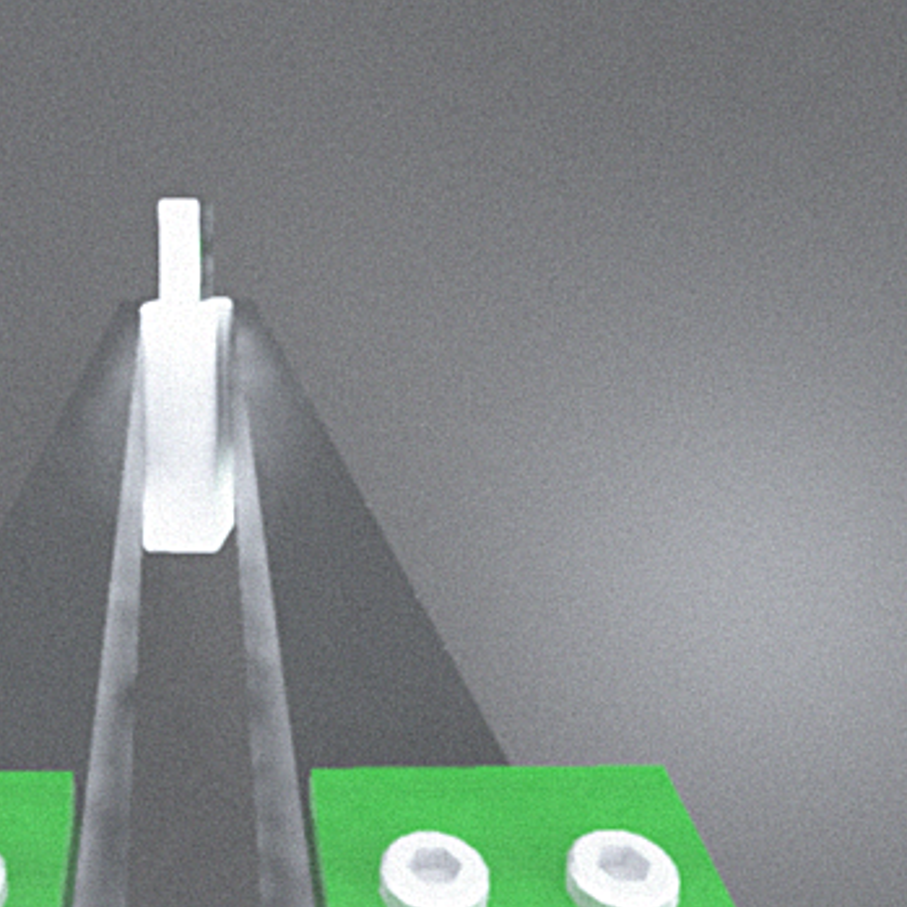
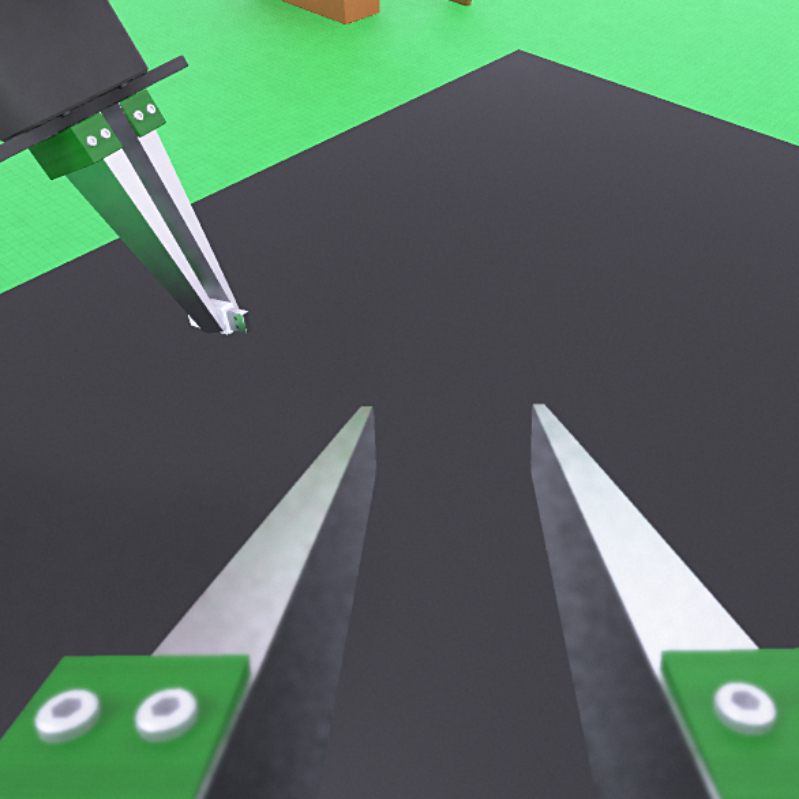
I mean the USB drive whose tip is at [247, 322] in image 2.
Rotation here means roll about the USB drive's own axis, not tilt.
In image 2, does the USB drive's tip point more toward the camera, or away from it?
toward
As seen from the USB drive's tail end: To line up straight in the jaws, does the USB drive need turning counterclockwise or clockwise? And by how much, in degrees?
9° clockwise
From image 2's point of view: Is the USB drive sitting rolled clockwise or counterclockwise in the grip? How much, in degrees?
9° clockwise
